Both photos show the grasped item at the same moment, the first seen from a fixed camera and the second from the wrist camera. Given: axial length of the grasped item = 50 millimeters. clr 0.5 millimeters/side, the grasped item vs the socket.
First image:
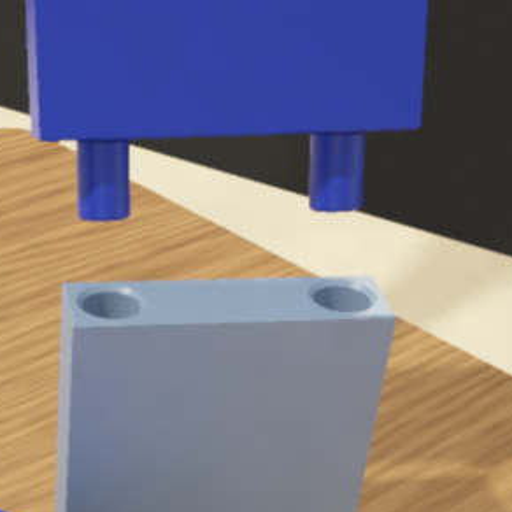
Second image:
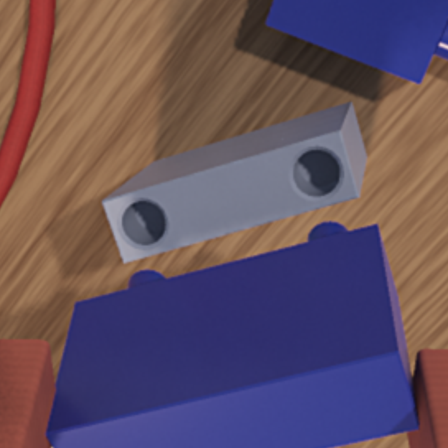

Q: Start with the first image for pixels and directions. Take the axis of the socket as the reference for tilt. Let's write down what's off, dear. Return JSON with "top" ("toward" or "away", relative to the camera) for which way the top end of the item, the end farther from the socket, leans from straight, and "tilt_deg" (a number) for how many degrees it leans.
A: {"top": "away", "tilt_deg": 19}
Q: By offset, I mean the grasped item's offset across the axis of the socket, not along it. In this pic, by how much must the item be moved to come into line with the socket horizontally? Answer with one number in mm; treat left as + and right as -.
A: -3 mm
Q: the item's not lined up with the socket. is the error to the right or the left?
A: to the left
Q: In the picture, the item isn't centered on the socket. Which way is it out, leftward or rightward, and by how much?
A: Leftward, 3 mm
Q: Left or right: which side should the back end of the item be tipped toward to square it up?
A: Right
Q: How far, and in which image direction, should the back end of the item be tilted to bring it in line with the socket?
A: 6° to the right
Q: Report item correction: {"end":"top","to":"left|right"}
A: {"end":"top","to":"right"}
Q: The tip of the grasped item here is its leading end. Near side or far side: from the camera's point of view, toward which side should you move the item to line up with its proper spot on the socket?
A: Near side
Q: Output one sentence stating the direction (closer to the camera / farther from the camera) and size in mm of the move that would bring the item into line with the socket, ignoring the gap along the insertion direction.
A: Move it 11 mm closer to the camera.
